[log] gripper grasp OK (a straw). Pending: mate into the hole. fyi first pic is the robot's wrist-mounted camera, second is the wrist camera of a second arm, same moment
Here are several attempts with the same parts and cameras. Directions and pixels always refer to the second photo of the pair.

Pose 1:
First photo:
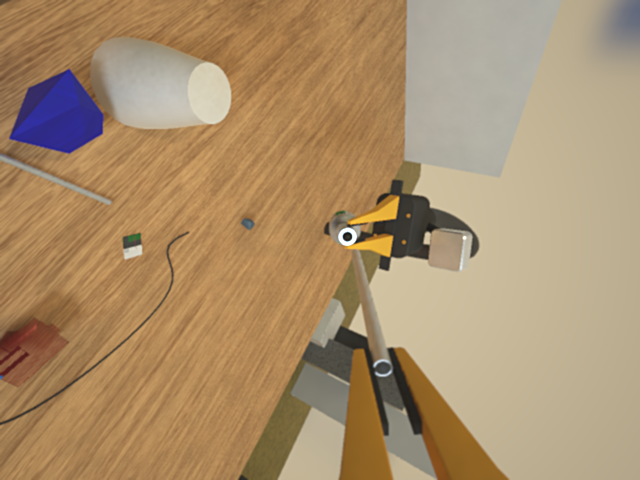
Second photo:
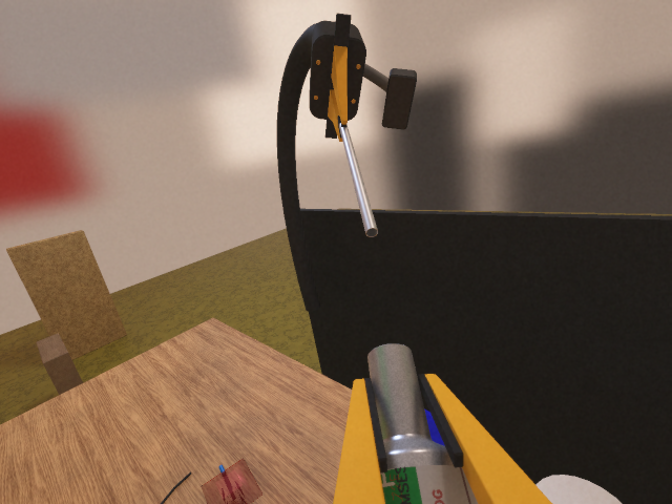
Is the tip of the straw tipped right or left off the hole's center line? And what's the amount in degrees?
Right, 3 degrees
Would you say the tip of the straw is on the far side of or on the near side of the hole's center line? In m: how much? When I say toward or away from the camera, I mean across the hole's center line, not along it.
Near side, 0.001 m
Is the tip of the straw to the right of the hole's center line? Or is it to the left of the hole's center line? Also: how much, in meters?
Right, 0.002 m
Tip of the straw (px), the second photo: (371, 232)
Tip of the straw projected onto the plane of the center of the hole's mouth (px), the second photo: (394, 352)

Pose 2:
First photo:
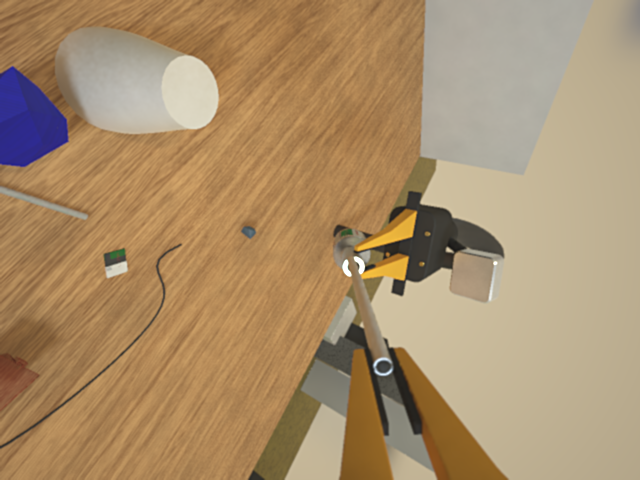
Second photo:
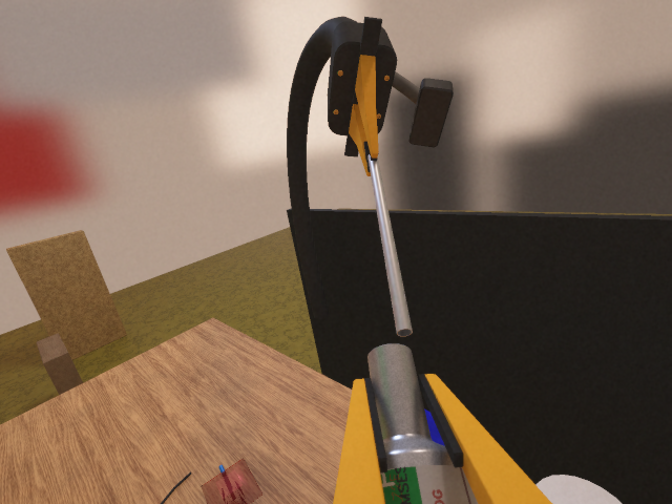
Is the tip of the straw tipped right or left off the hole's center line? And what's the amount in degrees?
Left, 2 degrees
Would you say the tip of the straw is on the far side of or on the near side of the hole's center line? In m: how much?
Far side, 0.005 m
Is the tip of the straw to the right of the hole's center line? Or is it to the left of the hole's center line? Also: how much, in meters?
Right, 0.008 m
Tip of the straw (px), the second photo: (404, 332)
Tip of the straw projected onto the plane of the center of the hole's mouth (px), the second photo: (409, 356)

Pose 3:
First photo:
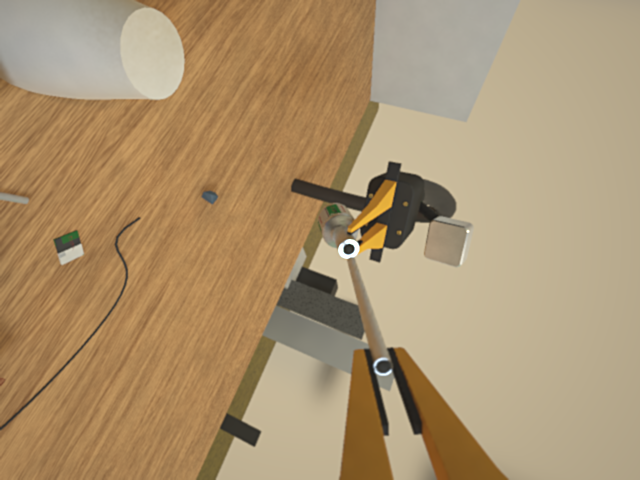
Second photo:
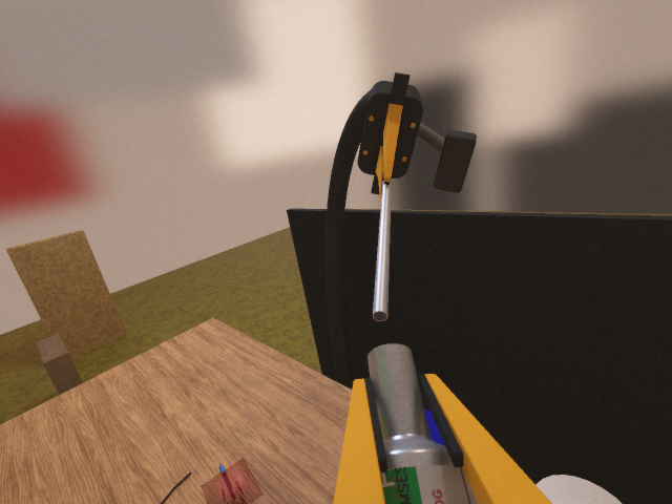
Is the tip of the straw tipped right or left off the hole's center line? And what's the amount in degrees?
Left, 9 degrees
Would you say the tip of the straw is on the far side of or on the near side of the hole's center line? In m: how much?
Far side, 0.002 m
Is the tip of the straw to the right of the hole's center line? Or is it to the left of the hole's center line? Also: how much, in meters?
Left, 0.001 m
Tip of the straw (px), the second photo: (380, 316)
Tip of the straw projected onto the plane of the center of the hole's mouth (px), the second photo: (386, 356)

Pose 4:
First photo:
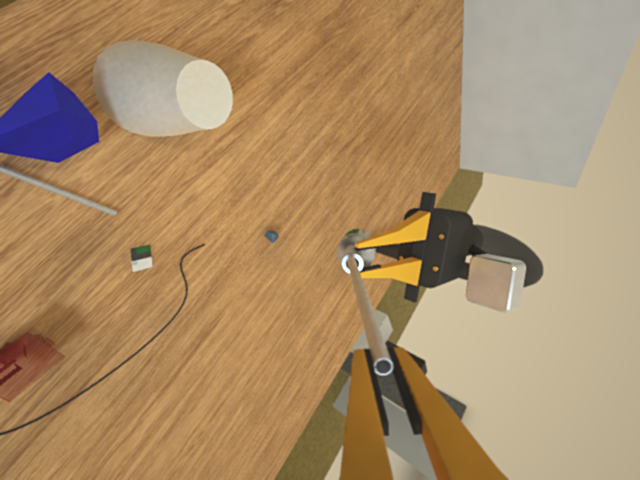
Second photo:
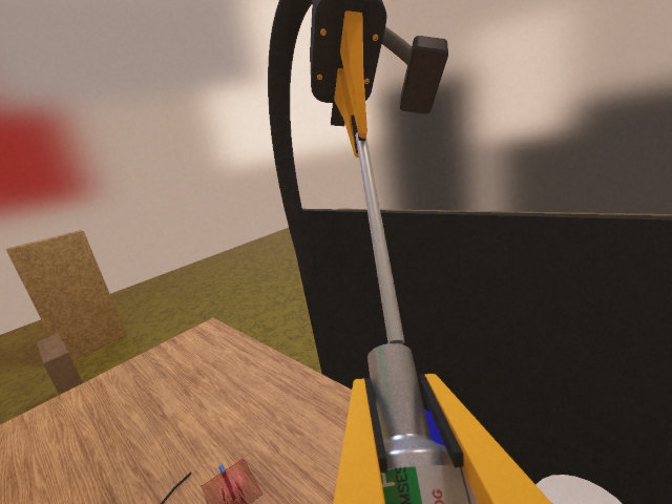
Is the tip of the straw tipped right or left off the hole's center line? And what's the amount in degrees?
Left, 1 degree
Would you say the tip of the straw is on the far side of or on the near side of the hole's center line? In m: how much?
Far side, 0.001 m
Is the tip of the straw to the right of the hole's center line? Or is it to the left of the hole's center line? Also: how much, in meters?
Right, 0.004 m
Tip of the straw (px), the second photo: (396, 342)
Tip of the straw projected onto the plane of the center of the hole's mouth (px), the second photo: (398, 354)

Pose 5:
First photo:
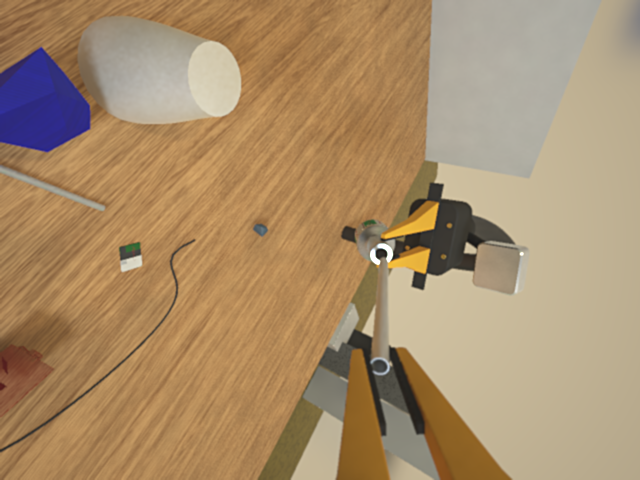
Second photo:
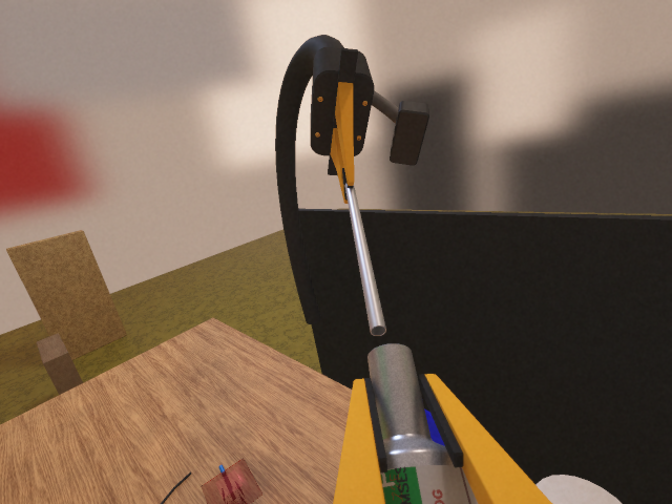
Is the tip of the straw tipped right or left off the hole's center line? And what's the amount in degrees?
Right, 2 degrees
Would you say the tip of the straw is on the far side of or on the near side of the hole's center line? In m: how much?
Near side, 0.001 m
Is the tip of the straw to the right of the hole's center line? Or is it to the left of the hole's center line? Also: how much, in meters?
Left, 0.003 m
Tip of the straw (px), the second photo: (378, 330)
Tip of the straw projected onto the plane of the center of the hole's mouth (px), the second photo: (381, 353)
